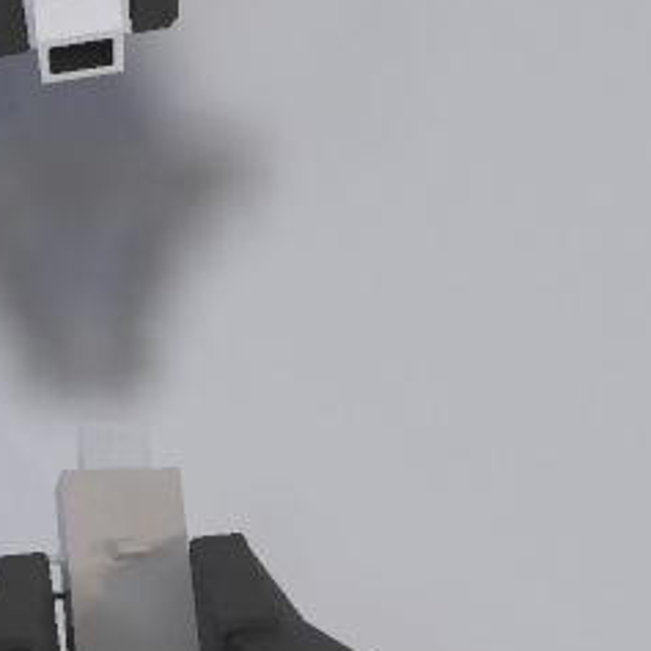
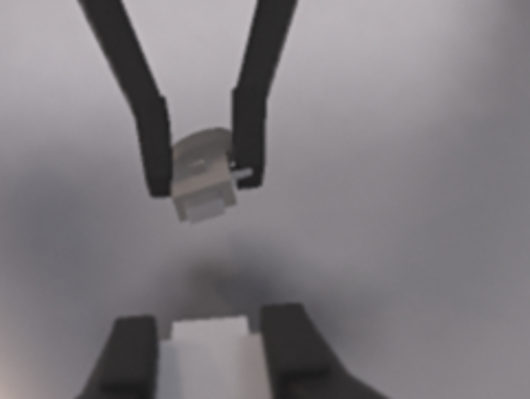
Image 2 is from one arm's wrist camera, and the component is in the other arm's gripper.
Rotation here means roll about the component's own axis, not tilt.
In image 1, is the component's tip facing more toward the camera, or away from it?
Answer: away
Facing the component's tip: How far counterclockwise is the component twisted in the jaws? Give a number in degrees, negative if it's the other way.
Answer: 13
